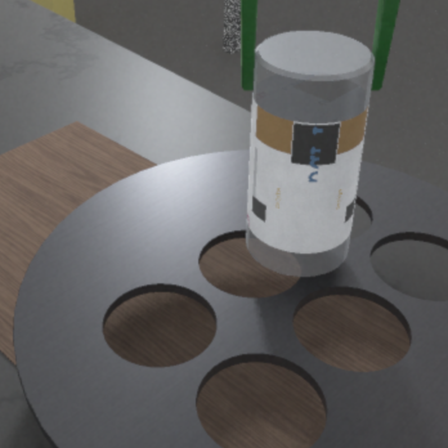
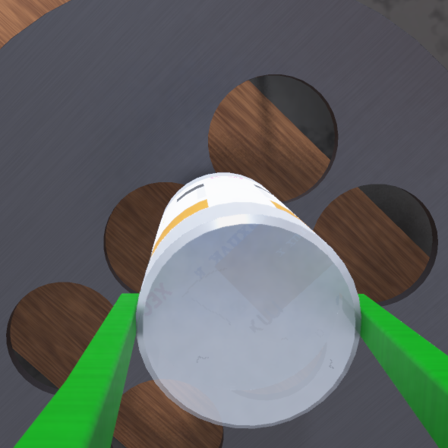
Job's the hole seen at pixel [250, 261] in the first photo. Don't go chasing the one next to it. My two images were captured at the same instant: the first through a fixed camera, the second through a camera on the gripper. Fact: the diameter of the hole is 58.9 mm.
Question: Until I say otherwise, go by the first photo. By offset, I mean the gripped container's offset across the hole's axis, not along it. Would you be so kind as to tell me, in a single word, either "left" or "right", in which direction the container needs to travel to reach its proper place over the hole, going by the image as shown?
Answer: left
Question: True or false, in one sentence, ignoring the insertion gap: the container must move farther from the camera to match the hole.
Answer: False, it must not move farther from the camera.
